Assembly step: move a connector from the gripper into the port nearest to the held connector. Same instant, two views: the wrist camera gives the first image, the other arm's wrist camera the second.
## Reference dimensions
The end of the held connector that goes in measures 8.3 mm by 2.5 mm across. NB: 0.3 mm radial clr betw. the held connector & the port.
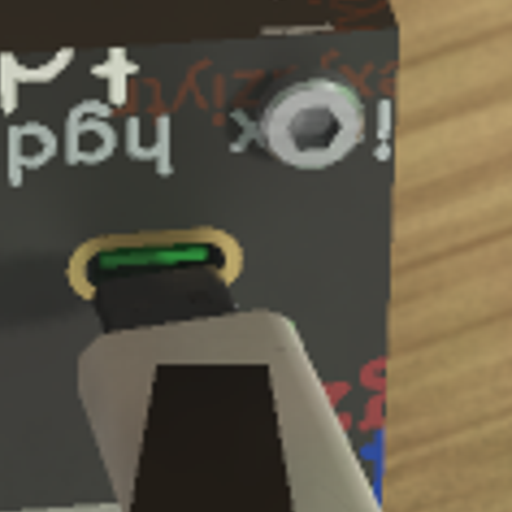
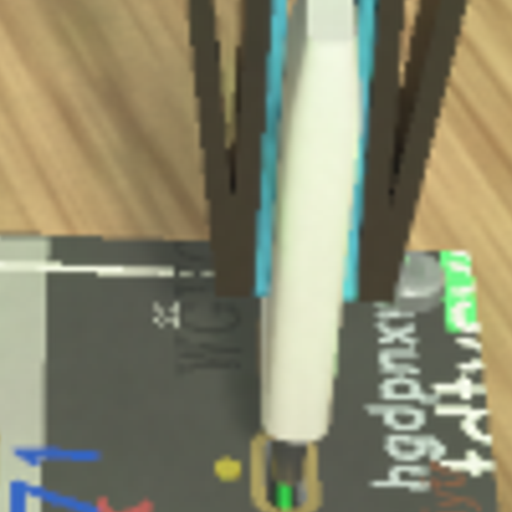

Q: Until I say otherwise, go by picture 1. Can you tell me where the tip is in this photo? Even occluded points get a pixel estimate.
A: (156, 287)
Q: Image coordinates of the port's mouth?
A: (155, 265)
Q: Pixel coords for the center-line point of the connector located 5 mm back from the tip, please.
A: (176, 334)
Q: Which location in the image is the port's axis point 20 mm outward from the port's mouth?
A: (197, 470)
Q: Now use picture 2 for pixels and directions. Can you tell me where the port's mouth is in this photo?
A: (284, 473)
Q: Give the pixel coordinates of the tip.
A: (286, 448)
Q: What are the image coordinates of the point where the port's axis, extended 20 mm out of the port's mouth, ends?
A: (301, 262)
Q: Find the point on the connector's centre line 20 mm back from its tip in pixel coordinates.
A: (305, 256)
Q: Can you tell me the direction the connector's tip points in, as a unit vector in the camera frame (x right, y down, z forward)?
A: [0.01, 0.79, 0.61]
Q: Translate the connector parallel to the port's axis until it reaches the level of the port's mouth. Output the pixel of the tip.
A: (284, 472)
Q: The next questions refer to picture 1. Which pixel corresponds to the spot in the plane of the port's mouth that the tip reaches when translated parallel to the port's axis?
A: (152, 265)
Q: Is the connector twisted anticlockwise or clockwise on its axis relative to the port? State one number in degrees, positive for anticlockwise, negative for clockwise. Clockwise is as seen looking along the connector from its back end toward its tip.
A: 0
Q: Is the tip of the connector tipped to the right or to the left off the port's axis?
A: left
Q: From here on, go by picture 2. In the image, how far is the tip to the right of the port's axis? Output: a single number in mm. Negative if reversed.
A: 0
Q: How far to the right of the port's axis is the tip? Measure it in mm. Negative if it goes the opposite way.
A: 0
